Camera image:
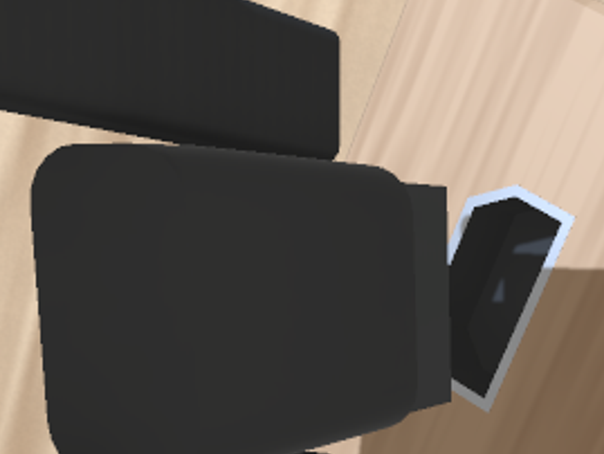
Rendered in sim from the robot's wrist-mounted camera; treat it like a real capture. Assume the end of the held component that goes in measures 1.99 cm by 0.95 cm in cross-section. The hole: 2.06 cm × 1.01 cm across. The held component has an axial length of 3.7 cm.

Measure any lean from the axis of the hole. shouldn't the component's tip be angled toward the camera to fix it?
yes
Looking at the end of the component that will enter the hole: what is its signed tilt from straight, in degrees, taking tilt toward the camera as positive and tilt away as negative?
-6°
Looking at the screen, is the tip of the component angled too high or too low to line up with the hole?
Too high
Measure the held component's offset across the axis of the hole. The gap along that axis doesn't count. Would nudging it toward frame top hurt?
No
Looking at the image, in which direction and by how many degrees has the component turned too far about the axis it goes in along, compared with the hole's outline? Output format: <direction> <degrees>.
counterclockwise 25
